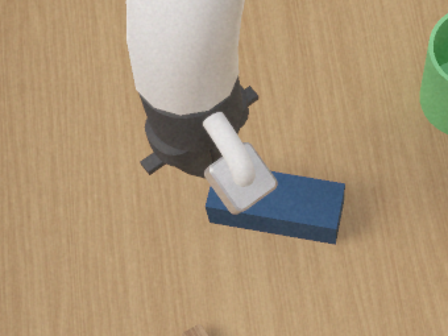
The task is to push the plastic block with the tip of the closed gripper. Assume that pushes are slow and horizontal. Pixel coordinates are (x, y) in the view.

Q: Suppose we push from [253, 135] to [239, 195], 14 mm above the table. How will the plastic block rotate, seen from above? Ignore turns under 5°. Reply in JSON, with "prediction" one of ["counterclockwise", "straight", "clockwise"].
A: {"prediction": "counterclockwise"}
